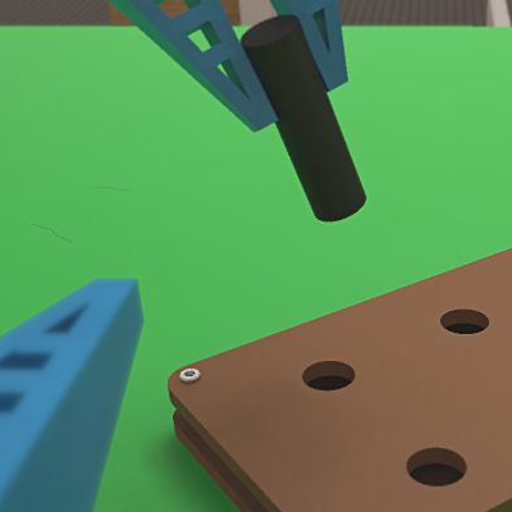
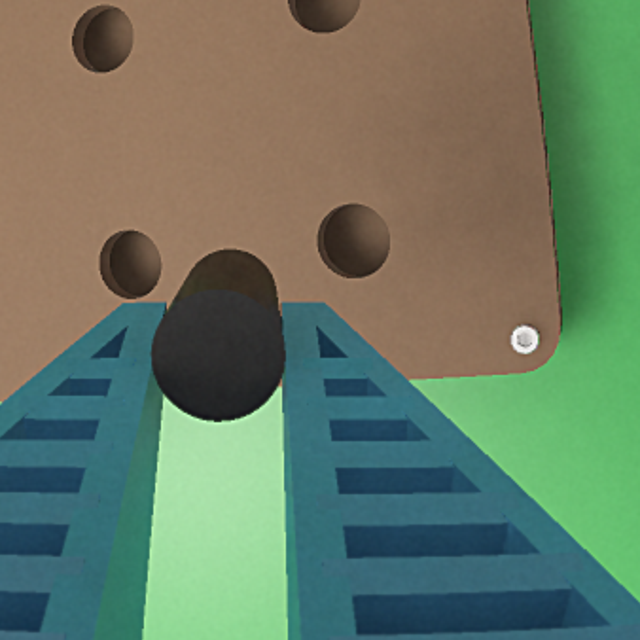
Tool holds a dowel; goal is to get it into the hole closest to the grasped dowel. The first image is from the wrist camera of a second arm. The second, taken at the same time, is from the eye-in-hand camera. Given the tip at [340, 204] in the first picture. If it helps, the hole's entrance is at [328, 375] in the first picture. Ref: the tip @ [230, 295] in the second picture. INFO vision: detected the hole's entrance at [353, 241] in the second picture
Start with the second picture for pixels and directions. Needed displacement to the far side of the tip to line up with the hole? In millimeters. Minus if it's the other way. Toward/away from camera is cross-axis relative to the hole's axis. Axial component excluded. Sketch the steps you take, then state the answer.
The second picture: tip at [230, 295], hole at [353, 241]
The first picture: tip at [340, 204], hole at [328, 375]
Let g be the gap along the axis, d the offset away from the second picture's camera, and s the offset downward in the second picture
s ≈ 1.9 mm
In the second picture it looks 16.5 mm out along the axis: 0.24 g + 0.97 d - 0.02 s = 16.5
In the first picture it looks 35.4 mm out along the axis: 0.83 g + 0.38 d + 0.41 s = 35.4
Solving: g = 38.2 mm, d = 7.6 mm
Final answer: -7.6
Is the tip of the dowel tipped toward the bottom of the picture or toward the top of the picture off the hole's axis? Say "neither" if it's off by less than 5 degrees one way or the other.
up
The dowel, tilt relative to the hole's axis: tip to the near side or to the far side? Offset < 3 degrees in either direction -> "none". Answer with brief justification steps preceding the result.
Tip at [230, 295]
30 mm back along its center line: [222, 337]
If it were straight, that would be at [123, 333]
The difference has a component of 85.2 px to the near side
At about 9.42 px/mm, that's 85.2 / 9.42 = 9.0 mm
Its rear end leans asin(9.0 / 30) = 17° that way, so its tip points to the far side
Final answer: far side
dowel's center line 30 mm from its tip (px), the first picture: [288, 77]
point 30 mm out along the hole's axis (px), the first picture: [322, 256]
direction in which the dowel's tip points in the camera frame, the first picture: [0.30, 0.72, 0.63]
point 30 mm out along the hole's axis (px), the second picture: [299, 257]
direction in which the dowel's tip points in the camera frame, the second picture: [0.00, -0.21, 0.98]
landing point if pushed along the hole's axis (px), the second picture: [313, 266]
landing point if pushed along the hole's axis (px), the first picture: [346, 358]
